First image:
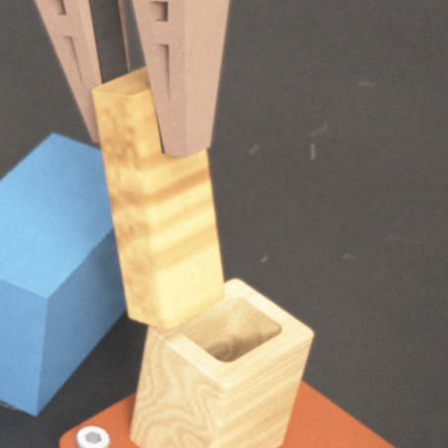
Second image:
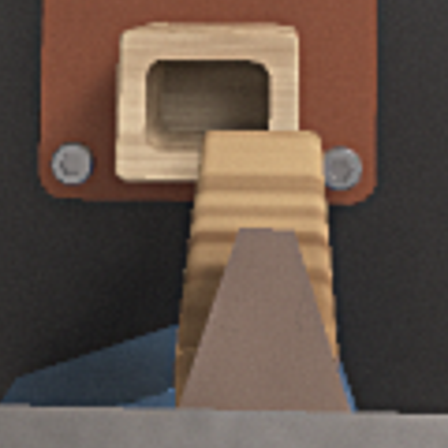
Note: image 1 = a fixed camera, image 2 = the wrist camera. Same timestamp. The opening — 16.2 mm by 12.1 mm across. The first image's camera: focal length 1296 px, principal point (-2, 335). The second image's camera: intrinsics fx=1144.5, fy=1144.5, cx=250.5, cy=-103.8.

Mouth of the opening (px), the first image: (231, 329)
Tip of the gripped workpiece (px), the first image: (177, 306)
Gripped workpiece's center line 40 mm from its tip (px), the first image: (144, 83)
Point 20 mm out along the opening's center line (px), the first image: (252, 238)
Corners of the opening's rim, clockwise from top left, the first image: (174, 328), (237, 293), (288, 329), (225, 366)
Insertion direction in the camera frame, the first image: [-0.05, 0.75, 0.66]
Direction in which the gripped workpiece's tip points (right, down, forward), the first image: [0.19, 0.89, 0.42]
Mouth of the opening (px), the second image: (207, 106)
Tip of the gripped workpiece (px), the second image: (261, 168)
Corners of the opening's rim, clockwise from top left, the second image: (146, 58), (270, 61), (269, 155), (144, 152)
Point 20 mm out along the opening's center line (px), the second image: (195, 125)
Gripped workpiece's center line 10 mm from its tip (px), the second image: (260, 212)
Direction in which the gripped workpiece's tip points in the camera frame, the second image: [0.02, -0.29, 0.96]
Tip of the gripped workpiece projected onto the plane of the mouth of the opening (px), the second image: (261, 163)
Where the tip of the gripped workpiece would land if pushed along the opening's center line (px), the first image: (173, 323)

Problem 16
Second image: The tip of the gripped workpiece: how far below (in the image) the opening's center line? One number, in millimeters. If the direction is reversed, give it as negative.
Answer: 7.3

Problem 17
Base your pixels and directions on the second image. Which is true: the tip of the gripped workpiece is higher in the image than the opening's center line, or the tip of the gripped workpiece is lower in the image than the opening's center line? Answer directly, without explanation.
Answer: Lower

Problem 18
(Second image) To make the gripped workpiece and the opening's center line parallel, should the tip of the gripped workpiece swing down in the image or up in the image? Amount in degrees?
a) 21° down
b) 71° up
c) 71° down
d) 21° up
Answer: a

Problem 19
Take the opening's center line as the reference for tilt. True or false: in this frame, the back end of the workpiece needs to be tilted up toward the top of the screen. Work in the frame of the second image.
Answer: True

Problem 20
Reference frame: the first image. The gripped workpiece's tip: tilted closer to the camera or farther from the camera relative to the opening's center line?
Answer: Closer

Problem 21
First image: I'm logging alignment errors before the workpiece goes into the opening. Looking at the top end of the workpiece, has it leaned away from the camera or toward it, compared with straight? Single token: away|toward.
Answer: away
